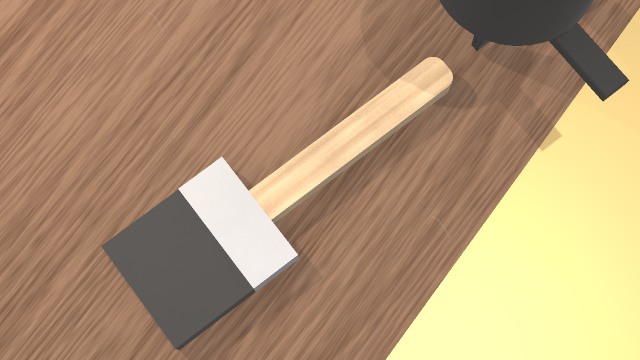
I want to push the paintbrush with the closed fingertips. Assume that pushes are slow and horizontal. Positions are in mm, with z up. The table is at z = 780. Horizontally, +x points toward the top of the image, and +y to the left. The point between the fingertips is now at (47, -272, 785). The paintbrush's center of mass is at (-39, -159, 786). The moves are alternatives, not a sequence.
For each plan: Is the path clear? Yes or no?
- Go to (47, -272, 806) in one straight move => Yes
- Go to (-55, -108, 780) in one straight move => No
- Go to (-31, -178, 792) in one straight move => No
